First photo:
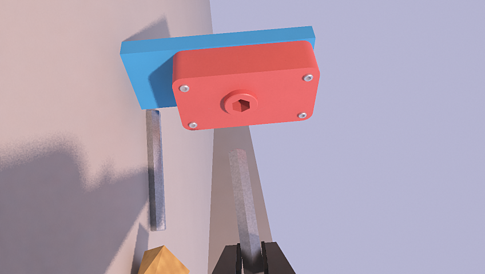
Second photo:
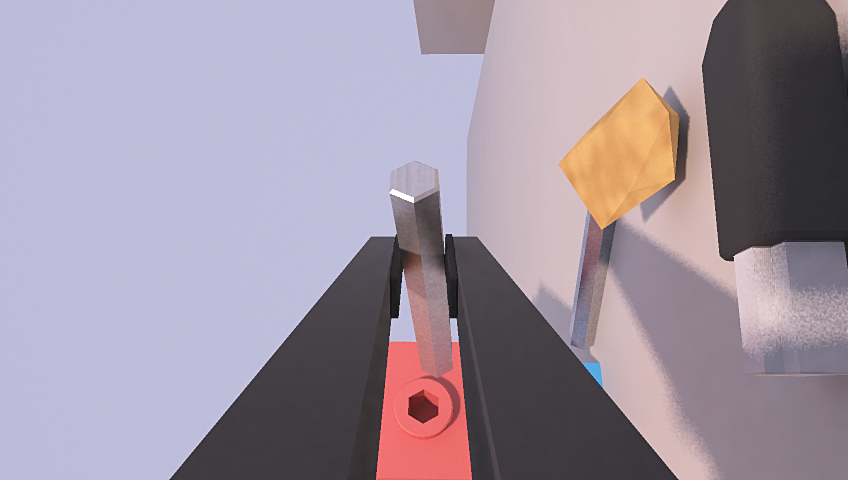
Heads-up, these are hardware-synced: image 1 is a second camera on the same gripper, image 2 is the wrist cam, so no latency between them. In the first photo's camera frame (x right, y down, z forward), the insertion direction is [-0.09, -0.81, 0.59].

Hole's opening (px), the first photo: (241, 105)
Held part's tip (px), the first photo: (237, 152)
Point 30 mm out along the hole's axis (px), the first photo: (247, 158)
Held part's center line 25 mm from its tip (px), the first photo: (244, 205)
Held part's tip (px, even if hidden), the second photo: (437, 362)
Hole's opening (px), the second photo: (423, 406)
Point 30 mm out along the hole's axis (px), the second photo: (419, 367)
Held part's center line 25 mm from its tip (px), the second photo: (430, 312)
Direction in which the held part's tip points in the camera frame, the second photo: [0.07, 0.57, 0.82]
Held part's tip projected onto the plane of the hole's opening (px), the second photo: (438, 393)
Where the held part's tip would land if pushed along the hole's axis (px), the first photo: (233, 111)

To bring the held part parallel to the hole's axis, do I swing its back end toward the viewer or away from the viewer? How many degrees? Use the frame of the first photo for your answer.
4° toward

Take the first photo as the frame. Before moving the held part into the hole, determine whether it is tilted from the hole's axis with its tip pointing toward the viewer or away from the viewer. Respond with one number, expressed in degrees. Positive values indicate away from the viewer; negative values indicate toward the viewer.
-4

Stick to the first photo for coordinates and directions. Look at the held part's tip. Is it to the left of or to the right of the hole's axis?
Left

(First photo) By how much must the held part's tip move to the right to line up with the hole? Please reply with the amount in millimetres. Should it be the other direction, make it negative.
4

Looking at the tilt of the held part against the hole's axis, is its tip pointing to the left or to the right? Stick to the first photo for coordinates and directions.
Left

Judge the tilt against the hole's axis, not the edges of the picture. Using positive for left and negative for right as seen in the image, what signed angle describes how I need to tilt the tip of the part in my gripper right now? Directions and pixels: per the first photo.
-2°

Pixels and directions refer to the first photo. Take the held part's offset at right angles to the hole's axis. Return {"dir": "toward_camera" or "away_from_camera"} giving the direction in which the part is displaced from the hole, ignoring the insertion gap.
{"dir": "away_from_camera"}

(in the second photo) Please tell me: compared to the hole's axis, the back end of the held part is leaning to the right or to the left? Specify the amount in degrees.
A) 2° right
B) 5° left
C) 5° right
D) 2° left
D

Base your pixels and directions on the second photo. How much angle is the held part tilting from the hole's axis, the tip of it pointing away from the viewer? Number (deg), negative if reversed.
-4

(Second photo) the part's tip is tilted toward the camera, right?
yes
